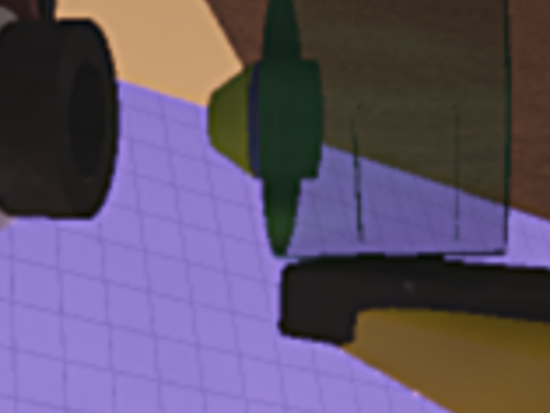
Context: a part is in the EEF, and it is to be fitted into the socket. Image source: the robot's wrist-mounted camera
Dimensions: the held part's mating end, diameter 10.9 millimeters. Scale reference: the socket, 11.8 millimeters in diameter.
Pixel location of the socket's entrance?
[90, 119]

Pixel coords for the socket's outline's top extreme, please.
[90, 59]

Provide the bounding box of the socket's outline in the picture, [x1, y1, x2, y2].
[69, 59, 108, 178]

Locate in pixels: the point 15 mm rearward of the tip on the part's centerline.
[371, 120]

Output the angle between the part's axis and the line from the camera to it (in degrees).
77°

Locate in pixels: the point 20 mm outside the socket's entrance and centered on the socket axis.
[288, 119]

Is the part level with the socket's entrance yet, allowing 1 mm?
No

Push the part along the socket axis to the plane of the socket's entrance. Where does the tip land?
[82, 119]

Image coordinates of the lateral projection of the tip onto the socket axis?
[218, 119]

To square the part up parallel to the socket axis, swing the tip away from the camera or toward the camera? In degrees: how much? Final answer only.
0°
